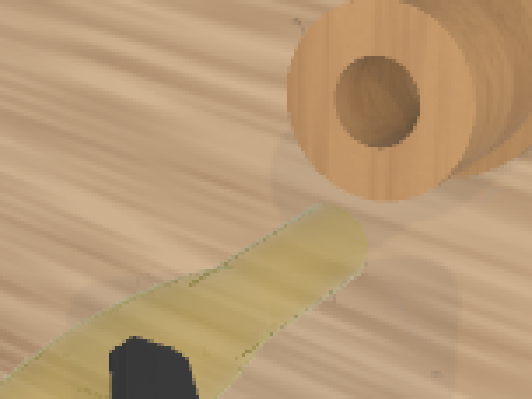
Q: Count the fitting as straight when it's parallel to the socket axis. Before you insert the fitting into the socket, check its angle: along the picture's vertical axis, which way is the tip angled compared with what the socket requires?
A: Up

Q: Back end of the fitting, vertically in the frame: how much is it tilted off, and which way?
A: 2°, down

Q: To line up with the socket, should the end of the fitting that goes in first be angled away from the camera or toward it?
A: away

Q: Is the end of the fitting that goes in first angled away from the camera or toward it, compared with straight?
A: toward

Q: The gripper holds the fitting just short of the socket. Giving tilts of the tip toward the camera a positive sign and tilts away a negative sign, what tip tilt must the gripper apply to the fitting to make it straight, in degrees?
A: -7°

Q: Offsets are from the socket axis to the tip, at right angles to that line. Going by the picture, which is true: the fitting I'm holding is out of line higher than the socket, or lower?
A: lower

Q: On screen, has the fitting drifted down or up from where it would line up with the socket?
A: Down

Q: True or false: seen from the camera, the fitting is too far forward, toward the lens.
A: False

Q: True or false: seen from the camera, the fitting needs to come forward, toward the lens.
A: True
